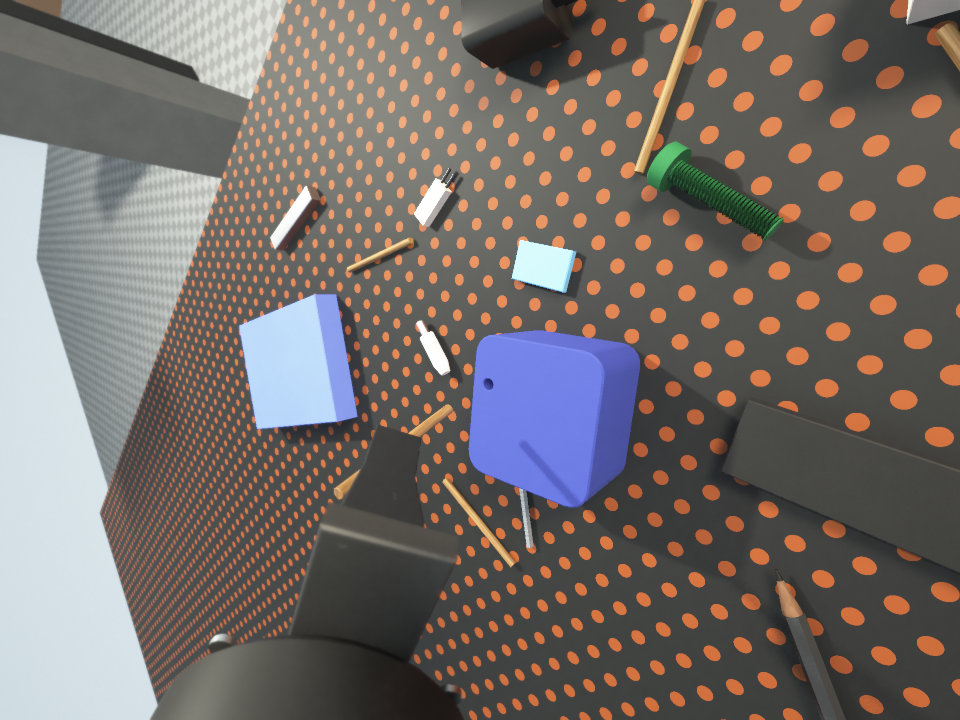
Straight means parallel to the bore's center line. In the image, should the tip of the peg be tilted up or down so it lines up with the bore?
down
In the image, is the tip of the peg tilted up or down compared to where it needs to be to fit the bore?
up
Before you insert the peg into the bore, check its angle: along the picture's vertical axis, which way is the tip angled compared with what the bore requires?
Up
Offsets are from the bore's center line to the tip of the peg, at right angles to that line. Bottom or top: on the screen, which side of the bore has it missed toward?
bottom
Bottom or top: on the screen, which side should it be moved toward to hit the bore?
top
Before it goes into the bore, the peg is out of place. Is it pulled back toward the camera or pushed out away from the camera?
Pushed out
